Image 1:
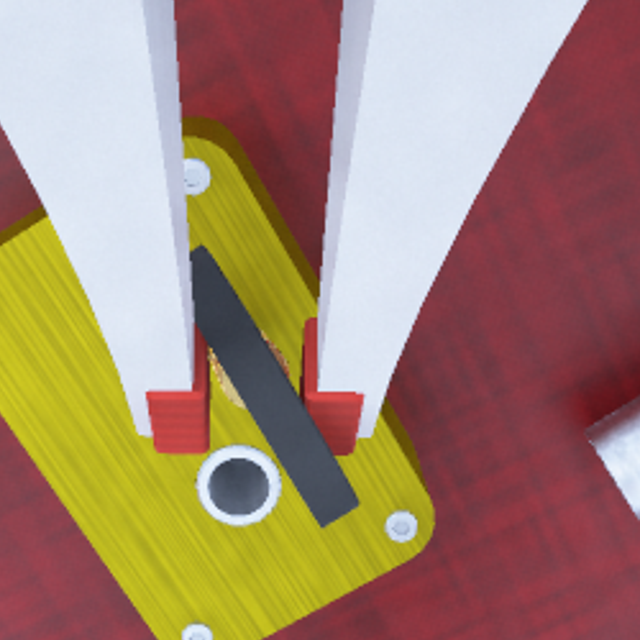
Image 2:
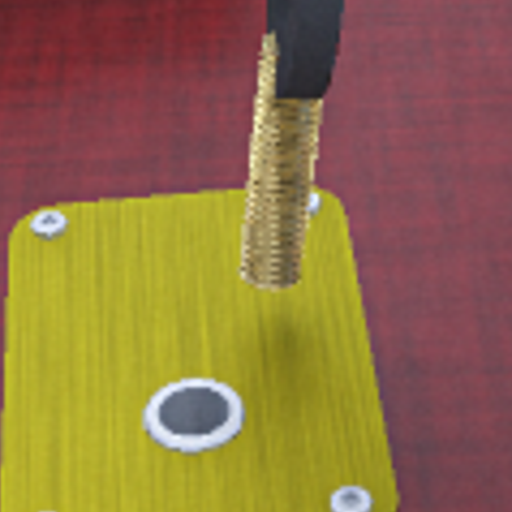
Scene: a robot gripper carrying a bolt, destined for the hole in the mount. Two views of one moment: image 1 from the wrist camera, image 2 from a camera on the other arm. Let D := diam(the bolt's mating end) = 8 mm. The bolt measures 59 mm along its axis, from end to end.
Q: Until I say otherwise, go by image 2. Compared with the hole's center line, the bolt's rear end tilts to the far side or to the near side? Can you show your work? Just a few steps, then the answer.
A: Tip at [269, 275]
30 mm back along its center line: [293, 63]
If it were straight, that would be at [258, 75]
The difference has a component of 12.8 px to the far side
At about 4.71 px/mm, that's 12.8 / 4.71 = 2.7 mm
Its rear end leans asin(2.7 / 30) = 5° that way, so its tip points to the near side
Answer: Far side
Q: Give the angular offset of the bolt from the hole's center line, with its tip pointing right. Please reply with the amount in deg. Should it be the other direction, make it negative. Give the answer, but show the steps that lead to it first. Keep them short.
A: Tip at [269, 275]
30 mm back along its center line: [293, 63]
If it were straight, that would be at [258, 75]
The difference has a component of 37.1 px right
At about 8.55 px/mm, that's 37.1 / 8.55 = 4.3 mm
Its rear end leans asin(4.3 / 30) = 8° that way, so its tip points left
Answer: -8
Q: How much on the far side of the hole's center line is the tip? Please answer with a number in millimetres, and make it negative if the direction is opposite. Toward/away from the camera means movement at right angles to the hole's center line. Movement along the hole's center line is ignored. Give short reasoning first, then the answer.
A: Image 2: tip at [269, 275], hole at [193, 411]
Image 1: tip at [236, 347], hole at [238, 487]
Let g be the gap along the axis, d the offset away from image 2's camera, and s the offset to the right in image 2
s ≈ 10.5 mm
In image 2 it looks 16.1 mm out along the axis: 0.73 g + 0.68 d - 0.02 s = 16.1
In image 1 it looks -18.5 mm out along the axis: 0.34 g - 0.8 d - 0.5 s = -18.5
Solving: g = 5.0 mm, d = 18.7 mm
Answer: 18.7
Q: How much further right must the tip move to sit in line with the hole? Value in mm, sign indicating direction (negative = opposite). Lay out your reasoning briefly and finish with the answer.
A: Tip at [269, 275], hole at [193, 411]
Gap along the axis ≈ 5.0 mm
Pushed straight in, it lands at [271, 305]
Its miss has a component of 85.0 px right
Scale that way ≈ 8.07 px/mm
Offset = 85.0 / 8.07 = 10.5 mm
Answer: -10.5
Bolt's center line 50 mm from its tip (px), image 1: [269, 396]
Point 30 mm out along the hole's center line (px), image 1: [235, 569]
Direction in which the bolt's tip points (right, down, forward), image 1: [-0.08, -0.27, 0.96]
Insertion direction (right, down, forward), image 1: [0.00, -0.42, 0.91]
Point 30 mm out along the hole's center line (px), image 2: [175, 213]
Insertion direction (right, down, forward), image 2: [0.05, 0.78, 0.63]
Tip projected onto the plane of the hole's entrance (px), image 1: [236, 338]
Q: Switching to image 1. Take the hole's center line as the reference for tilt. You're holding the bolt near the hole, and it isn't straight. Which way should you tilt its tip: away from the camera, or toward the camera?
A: toward
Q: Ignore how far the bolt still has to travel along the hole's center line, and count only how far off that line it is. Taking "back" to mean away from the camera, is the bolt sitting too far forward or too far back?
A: too far forward
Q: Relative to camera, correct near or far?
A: Far
